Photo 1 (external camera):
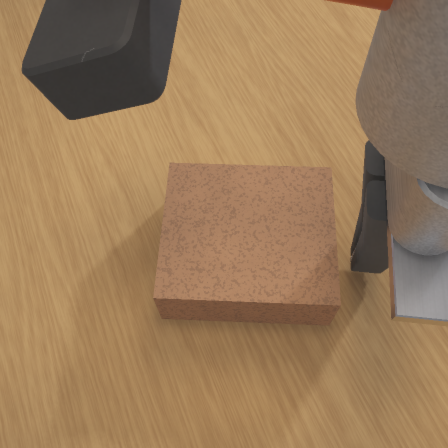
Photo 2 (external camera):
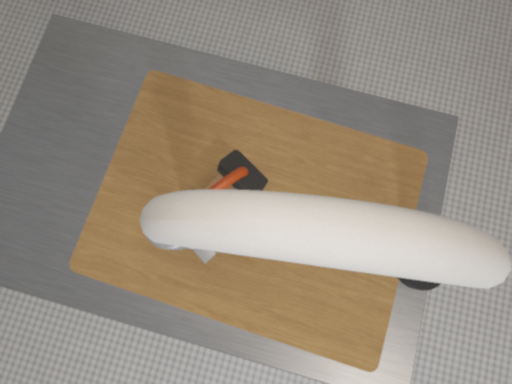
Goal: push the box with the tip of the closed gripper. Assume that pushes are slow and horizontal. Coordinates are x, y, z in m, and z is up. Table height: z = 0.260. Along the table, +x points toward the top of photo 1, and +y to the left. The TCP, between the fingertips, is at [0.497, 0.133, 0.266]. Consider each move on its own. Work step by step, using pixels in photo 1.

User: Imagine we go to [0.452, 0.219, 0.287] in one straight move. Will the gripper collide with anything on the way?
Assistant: Path of the gripper's tip: [365, 261] to [212, 328]
Height above the table: 0.006 m to 0.027 m
After 0.013 m, a finger hits the box at [337, 264].
Answer: Yes

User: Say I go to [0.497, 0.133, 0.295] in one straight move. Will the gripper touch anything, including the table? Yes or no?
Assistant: Path of the gripper's tip: [365, 261] to [378, 238]
Height above the table: 0.006 m to 0.035 m
Nothing is in the way.
Answer: No

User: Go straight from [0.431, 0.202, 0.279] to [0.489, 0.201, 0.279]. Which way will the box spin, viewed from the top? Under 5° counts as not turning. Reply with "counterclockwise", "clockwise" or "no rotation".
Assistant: Center of mass: [247, 242]
Path: [247, 377] to [247, 265]
The line of the push goes through the center of mass.
That leaves almost no lever to turn it.
Answer: no rotation

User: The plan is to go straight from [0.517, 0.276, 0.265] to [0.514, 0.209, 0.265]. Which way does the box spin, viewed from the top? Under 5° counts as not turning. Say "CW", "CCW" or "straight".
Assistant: Center of mass: [247, 242]
Path: [119, 232] to [232, 236]
Looking along the push, its line passes 0.009 m left of the center of mass.
Pushing on the left turns it clockwise.
Answer: CW

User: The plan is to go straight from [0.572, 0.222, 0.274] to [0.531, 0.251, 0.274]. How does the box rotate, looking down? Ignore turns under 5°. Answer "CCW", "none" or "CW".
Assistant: Center of mass: [247, 242]
Path: [210, 147] to [160, 203]
Looking along the push, its line passes 0.057 m right of the center of mass.
Pushing on the right turns it counterclockwise.
Answer: CCW
